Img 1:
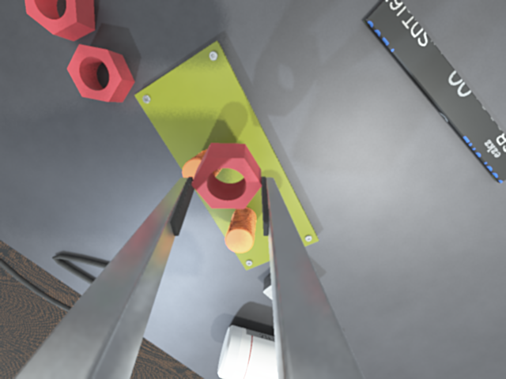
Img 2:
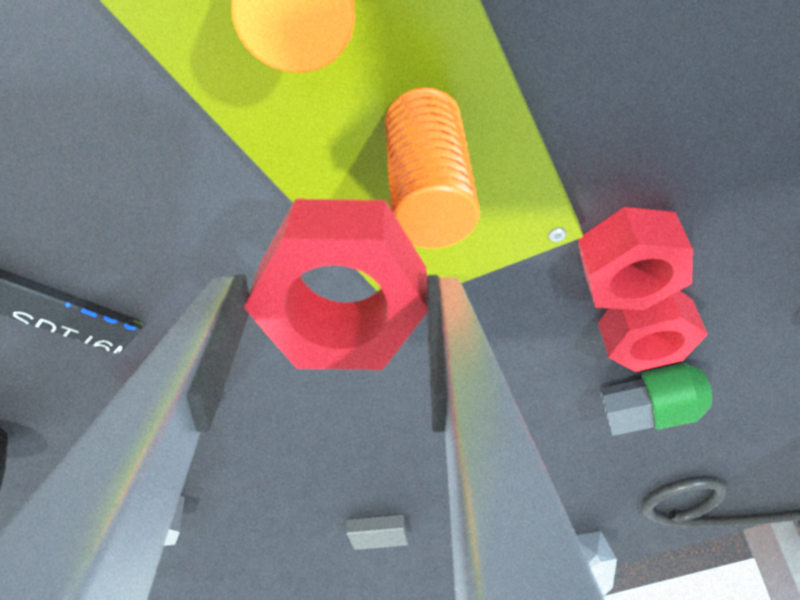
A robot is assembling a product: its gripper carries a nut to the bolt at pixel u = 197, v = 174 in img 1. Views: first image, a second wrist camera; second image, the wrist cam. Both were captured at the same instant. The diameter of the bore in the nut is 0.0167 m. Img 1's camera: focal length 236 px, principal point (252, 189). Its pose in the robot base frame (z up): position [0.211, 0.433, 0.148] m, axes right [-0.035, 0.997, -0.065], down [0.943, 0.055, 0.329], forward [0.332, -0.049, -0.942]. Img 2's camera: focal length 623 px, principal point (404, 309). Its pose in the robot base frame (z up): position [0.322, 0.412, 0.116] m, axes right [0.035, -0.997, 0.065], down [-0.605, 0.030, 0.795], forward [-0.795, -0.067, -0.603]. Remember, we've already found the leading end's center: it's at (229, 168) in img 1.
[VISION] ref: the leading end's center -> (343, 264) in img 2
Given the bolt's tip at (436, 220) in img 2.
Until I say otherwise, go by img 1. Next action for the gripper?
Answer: Swing the nut's rear end 3.5 deg to the left and 16.8 deg toward the top of the picture, pivoting on its leading end. Move the nut 16.9 mm to the left and 4.5 mm toward the bottom of the picture. Then guide it straight on.
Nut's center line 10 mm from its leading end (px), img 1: (227, 180)
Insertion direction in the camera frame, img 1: [0.06, -0.33, 0.94]
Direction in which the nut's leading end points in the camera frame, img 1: [0.00, -0.59, 0.81]
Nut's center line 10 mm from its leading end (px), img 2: (338, 296)
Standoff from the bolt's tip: 5.3 mm
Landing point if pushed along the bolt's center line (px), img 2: (343, 242)
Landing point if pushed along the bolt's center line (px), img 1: (231, 165)
